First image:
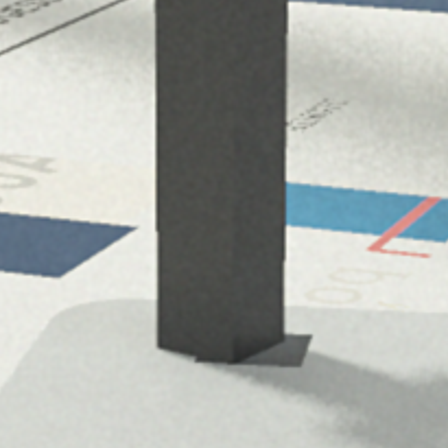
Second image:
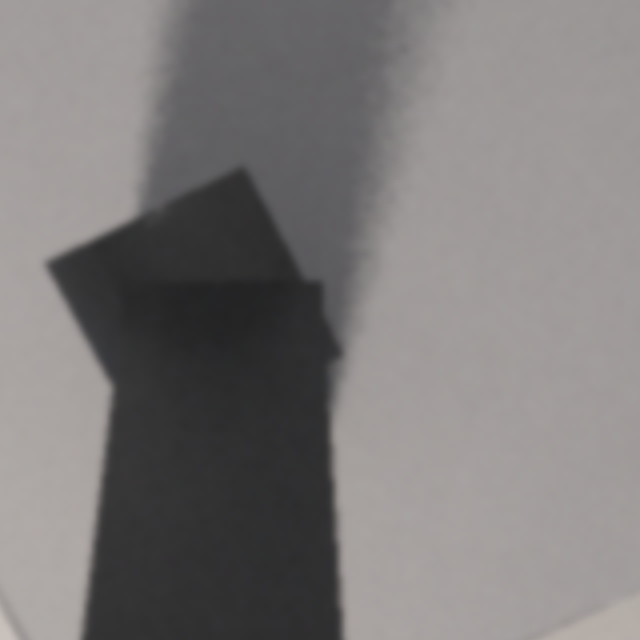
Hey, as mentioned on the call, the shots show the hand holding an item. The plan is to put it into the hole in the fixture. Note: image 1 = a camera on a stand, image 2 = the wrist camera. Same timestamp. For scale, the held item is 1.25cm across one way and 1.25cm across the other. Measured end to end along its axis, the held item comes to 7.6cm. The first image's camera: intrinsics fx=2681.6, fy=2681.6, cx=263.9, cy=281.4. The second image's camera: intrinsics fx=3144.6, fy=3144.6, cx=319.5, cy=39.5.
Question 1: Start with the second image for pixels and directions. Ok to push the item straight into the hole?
No. Roll the item 26° counterclockwise, as seen from its back end. Shift the item 2 mm left and 4 mm to the near side. Then push it straight in.
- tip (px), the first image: (220,344)
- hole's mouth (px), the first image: (254,348)
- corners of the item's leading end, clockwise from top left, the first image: (156,348), (209,325), (284,341), (232,365)
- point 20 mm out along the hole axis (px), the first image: (255,205)
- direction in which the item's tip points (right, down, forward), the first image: [-0.01, 0.96, 0.29]
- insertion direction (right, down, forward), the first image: [-0.01, 0.96, 0.29]
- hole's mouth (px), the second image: (195,309)
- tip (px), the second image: (224,374)
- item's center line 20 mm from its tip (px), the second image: (221,498)
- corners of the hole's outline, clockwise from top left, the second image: (42,262), (244,164), (345,356), (146,450)
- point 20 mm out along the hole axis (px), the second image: (188,427)
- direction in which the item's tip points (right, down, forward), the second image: [-0.02, -0.25, 0.97]
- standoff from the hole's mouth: 0 mm
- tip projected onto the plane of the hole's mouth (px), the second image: (224,373)
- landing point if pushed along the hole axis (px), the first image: (220,346)

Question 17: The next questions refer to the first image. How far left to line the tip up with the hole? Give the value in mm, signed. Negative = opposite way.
-5
